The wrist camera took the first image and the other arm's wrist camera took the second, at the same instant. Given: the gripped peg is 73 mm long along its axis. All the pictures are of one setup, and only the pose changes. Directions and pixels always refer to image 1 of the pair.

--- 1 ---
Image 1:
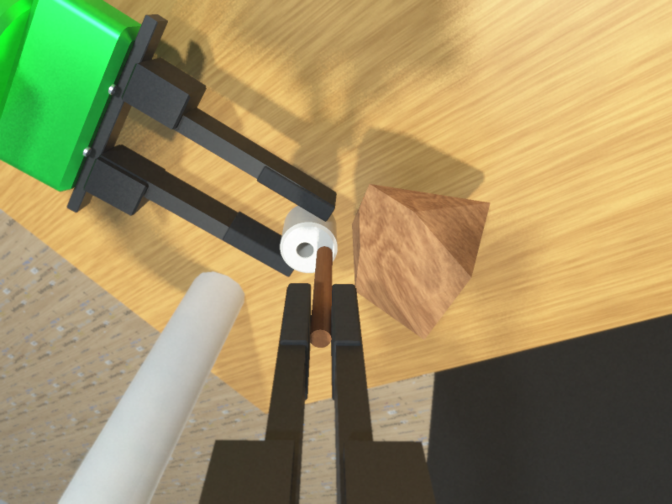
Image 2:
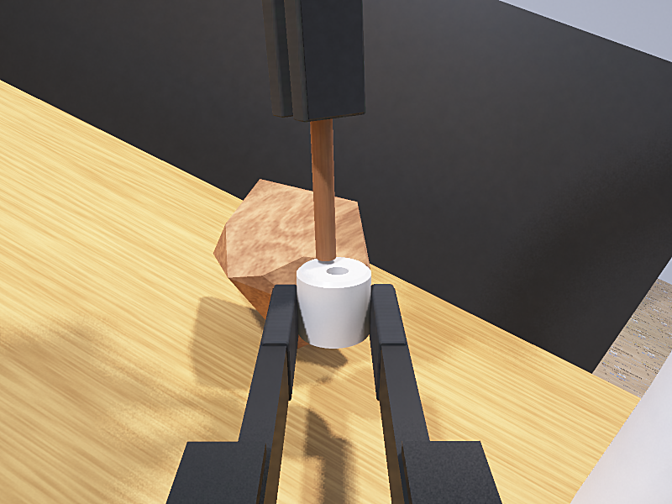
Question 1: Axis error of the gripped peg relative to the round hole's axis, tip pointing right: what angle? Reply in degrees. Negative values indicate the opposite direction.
1

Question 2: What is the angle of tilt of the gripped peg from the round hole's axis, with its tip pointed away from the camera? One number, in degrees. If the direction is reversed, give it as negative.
2
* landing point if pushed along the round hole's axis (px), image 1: (324, 251)
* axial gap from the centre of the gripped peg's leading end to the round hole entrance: 2 mm

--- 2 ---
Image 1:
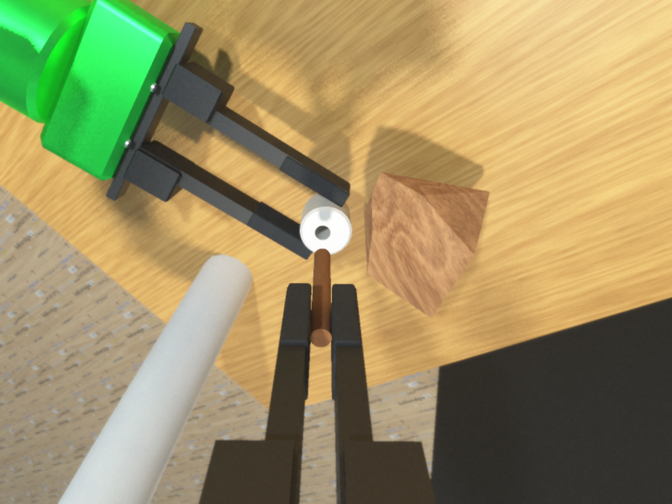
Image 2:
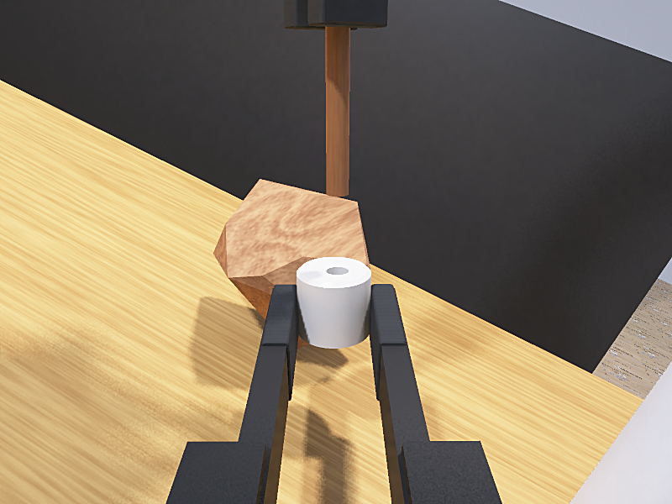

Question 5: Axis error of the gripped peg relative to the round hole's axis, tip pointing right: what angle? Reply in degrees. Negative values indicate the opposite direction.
0

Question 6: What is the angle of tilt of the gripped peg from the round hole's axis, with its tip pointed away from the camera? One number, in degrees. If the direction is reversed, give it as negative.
0
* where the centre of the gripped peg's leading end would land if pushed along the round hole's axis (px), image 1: (322, 233)
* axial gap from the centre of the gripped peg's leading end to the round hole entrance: 30 mm

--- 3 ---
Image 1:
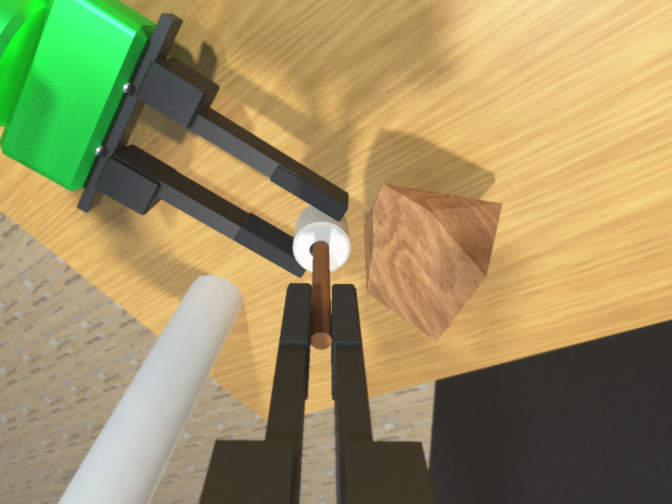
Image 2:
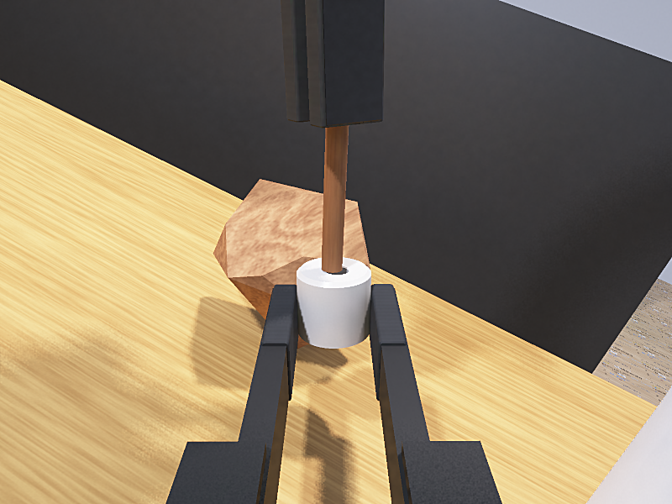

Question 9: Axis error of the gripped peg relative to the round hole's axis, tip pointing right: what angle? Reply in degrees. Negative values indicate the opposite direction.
0

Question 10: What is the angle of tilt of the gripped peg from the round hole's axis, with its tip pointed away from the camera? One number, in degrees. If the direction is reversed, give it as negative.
-3
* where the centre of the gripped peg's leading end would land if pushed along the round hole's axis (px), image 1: (321, 247)
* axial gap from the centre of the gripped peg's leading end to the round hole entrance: 0 mm

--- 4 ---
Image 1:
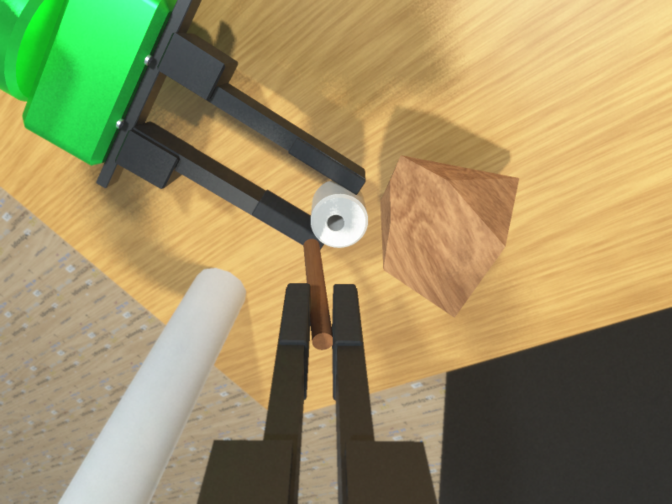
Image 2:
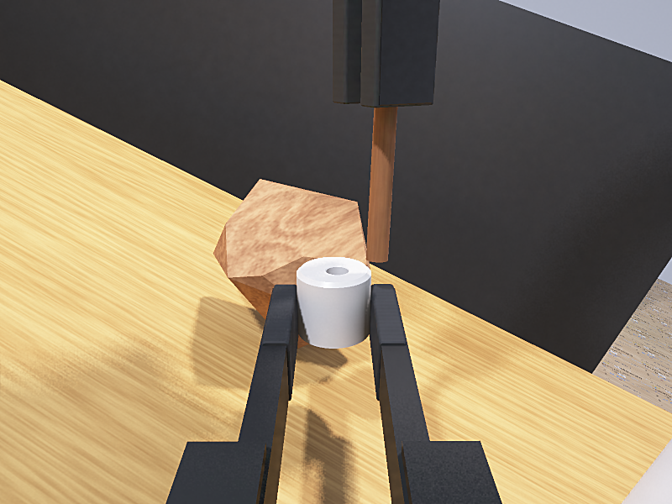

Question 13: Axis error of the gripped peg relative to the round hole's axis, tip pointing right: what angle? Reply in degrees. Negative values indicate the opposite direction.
-5

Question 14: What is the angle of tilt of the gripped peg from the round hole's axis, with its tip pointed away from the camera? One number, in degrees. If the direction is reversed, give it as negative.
-5
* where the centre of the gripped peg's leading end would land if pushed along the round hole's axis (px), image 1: (311, 241)
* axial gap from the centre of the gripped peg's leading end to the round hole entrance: 6 mm

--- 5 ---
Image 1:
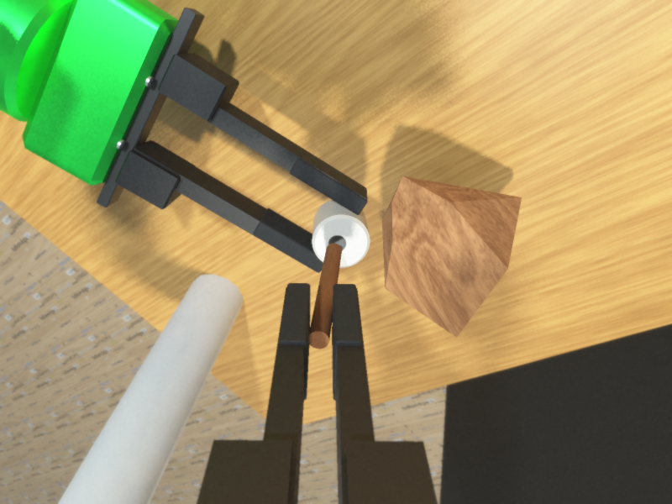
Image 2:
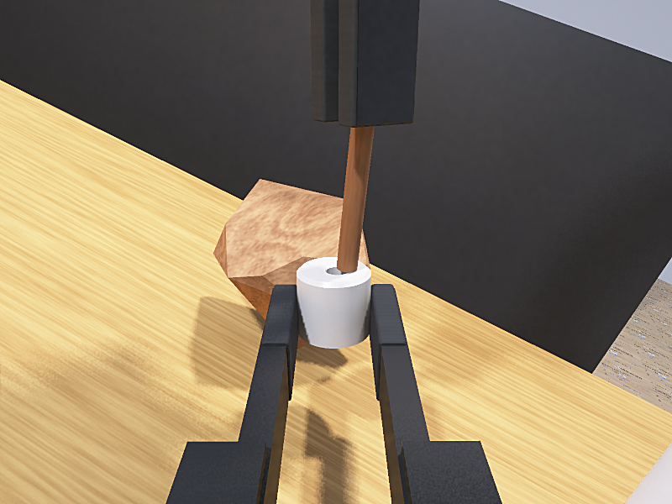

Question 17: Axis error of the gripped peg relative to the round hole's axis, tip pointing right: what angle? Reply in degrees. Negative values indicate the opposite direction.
5

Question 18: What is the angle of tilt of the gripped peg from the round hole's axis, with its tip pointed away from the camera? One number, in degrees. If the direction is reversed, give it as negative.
-3
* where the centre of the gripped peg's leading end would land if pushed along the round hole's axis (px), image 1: (333, 249)
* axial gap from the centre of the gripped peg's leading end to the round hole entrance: 1 mm

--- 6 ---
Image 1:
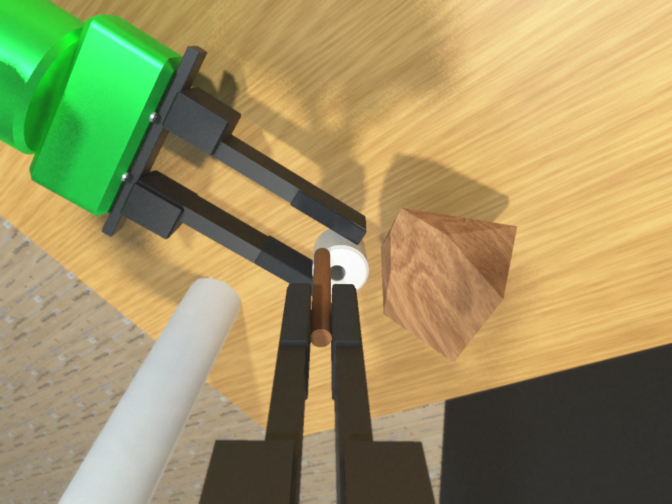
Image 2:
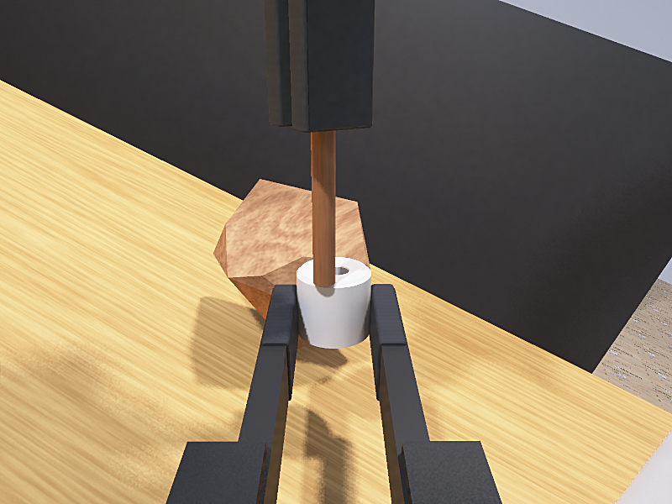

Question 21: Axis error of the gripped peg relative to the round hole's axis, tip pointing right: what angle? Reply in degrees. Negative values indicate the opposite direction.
0

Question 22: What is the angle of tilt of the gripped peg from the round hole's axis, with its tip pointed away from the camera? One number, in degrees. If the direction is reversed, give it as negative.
0
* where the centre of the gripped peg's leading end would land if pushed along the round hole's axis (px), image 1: (322, 255)
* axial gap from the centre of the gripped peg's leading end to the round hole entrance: 0 mm
